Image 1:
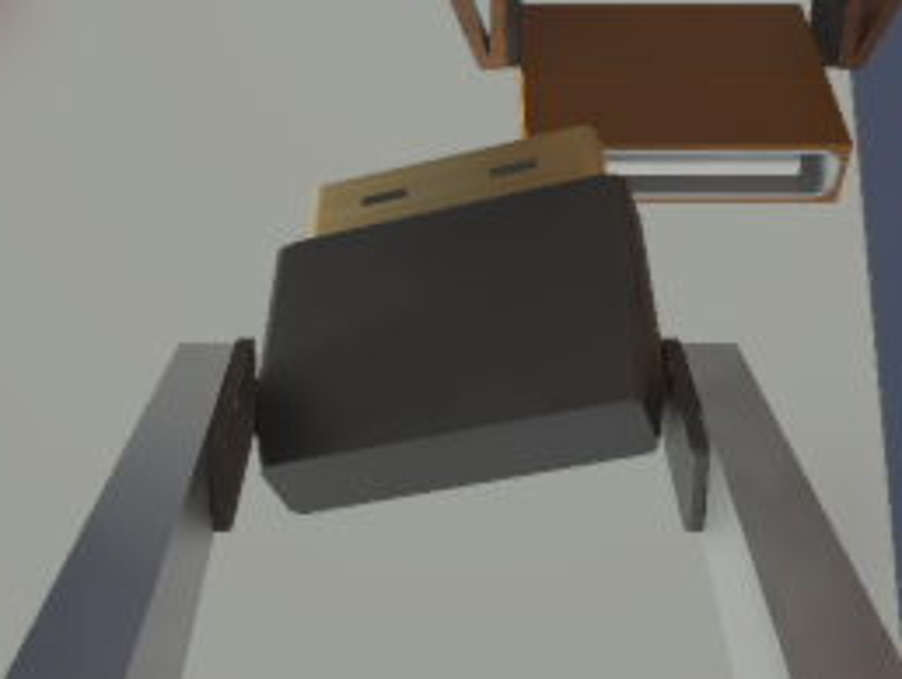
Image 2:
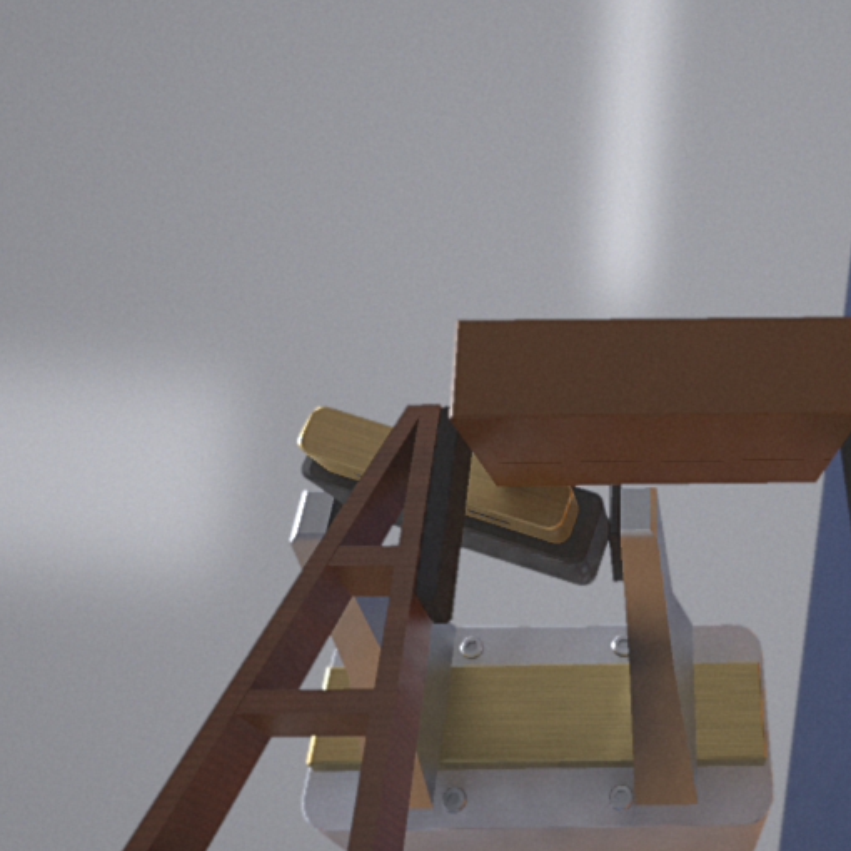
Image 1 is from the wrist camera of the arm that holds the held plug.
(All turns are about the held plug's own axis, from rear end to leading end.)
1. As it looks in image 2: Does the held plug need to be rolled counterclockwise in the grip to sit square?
yes
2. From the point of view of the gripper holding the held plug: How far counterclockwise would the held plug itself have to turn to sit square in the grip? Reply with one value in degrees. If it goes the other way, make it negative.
-18
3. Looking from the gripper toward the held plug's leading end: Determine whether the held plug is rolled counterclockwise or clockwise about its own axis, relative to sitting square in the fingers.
counterclockwise
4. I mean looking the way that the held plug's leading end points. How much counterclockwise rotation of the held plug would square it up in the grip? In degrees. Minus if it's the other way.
-18
